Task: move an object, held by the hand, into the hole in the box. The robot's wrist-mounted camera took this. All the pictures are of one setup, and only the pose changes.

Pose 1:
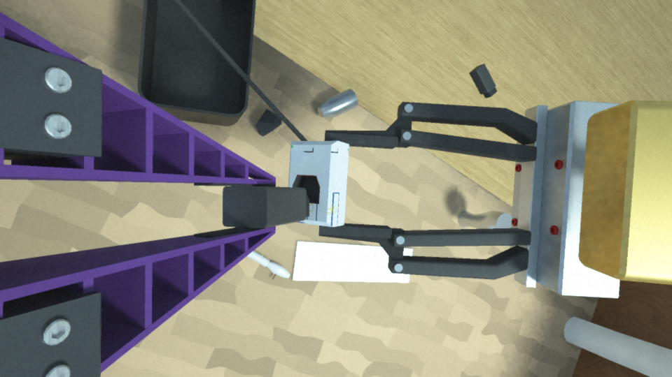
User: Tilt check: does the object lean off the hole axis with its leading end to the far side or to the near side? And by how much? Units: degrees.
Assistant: 9° to the far side
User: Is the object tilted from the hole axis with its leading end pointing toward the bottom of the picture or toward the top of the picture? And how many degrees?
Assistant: 0°
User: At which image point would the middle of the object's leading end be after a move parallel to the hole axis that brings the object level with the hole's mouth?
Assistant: (304, 203)

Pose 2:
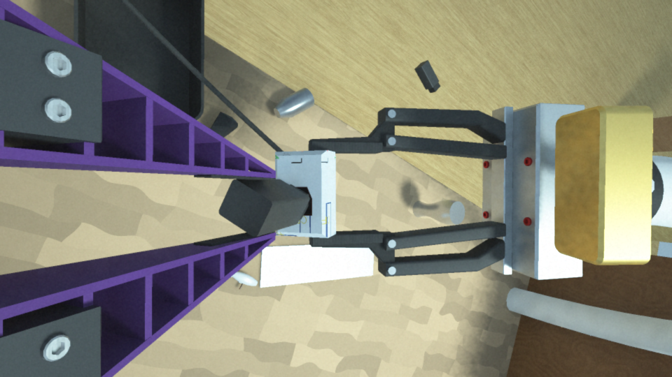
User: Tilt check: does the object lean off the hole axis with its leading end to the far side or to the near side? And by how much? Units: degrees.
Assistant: 0°
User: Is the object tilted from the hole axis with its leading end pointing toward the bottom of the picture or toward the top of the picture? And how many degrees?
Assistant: 0°
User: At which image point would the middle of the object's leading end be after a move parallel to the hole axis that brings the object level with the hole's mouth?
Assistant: (296, 200)

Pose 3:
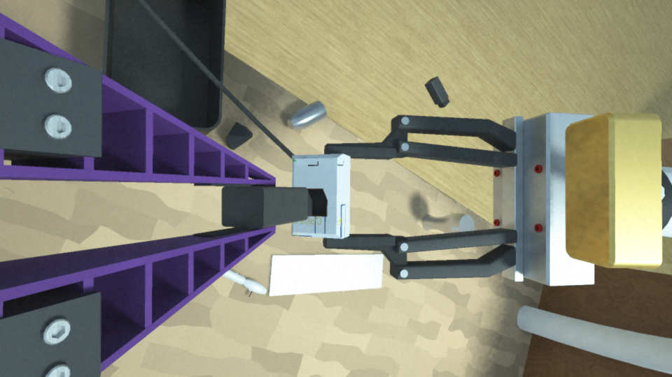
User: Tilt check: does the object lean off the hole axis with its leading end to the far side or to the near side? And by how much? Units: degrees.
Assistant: 3° to the near side
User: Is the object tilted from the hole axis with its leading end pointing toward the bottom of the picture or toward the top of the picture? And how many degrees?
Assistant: 1° up
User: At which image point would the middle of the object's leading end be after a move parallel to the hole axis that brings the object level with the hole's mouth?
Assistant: (306, 202)

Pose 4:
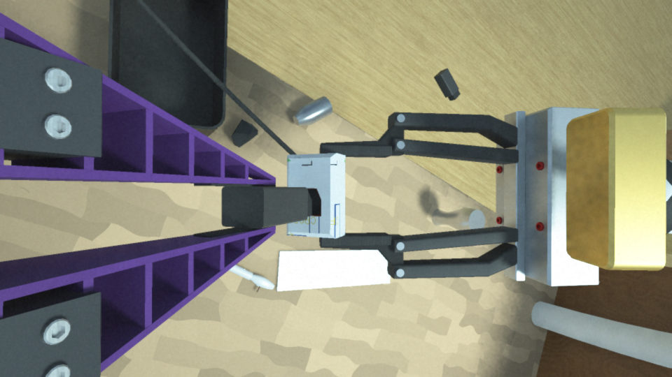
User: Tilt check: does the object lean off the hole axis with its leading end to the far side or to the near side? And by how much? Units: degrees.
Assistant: 0°
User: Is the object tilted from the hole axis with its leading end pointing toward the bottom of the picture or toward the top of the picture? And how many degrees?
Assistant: 0°
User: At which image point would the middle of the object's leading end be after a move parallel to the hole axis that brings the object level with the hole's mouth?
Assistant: (306, 202)

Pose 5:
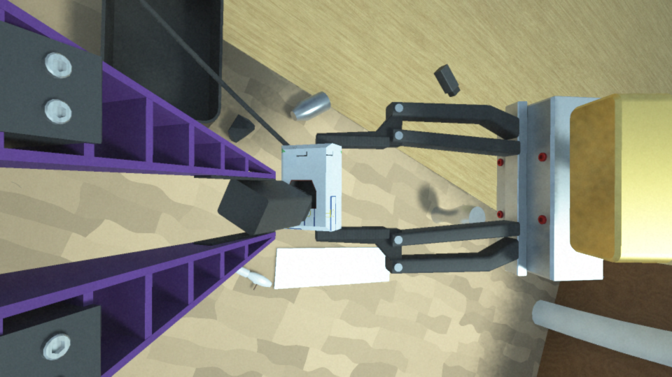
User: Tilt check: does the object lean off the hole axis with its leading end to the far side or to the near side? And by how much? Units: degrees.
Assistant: 0°
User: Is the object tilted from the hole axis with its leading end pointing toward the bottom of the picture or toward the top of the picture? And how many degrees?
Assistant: 0°
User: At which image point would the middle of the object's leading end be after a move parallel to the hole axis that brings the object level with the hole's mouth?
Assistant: (301, 202)

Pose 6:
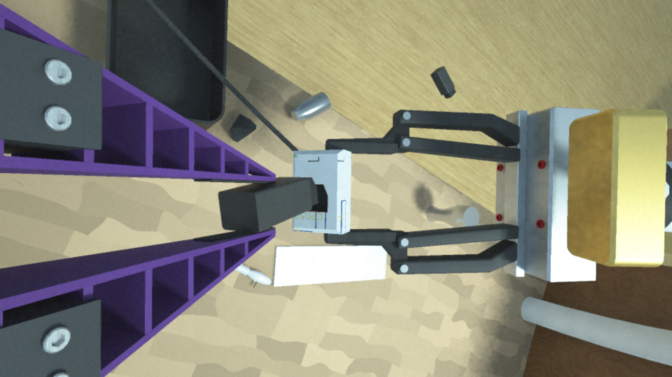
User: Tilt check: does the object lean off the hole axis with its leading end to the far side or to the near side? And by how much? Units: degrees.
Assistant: 10° to the near side
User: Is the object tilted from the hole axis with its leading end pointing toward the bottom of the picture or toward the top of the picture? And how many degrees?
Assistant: 10° up
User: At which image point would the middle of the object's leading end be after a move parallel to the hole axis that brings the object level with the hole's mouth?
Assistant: (313, 189)

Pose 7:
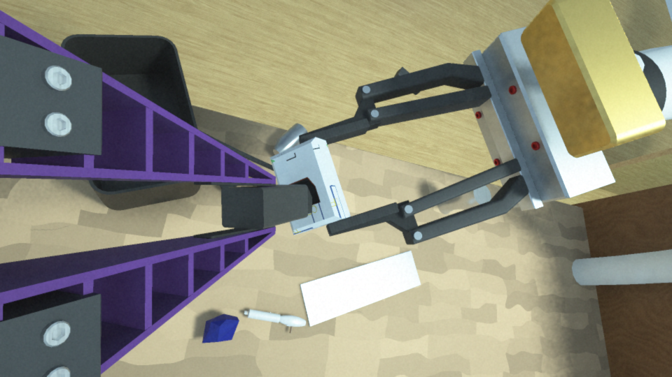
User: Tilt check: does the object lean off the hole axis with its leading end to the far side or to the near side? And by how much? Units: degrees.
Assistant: 0°
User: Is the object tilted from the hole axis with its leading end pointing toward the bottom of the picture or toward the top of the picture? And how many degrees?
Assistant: 3° up
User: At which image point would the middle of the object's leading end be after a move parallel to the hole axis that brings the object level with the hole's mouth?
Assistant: (303, 199)

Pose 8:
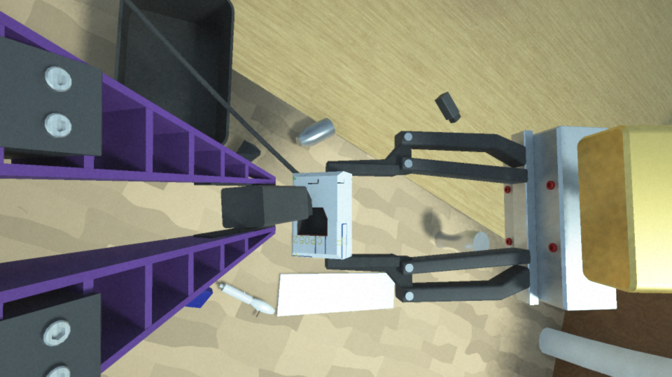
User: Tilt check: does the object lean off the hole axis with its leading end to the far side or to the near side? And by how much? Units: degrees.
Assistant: 0°
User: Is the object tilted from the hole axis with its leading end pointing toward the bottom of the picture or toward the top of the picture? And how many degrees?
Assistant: 4° up
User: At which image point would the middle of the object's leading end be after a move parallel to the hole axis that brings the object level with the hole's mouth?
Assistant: (303, 203)
